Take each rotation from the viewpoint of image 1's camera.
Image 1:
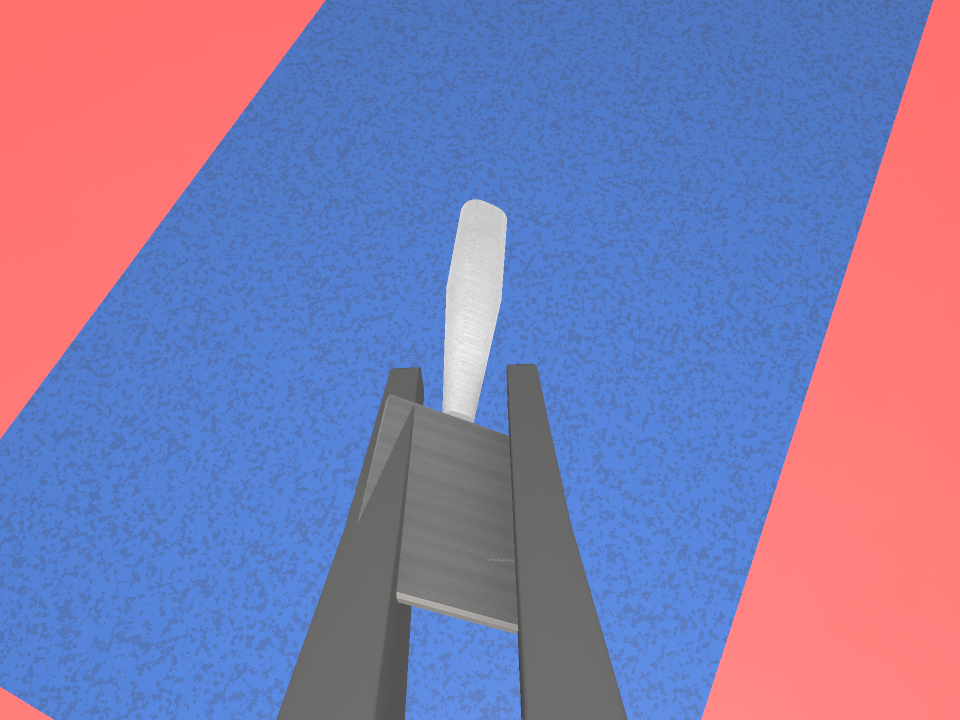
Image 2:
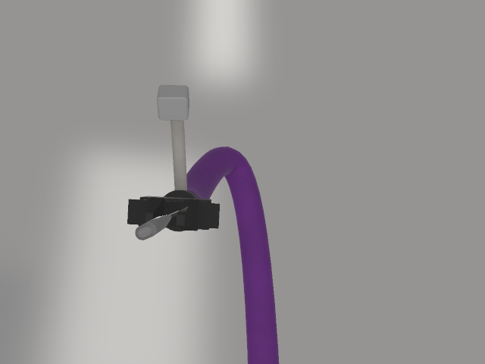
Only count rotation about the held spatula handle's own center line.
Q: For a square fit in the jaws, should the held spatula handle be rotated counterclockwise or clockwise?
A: counterclockwise

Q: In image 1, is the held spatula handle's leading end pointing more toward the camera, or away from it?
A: away
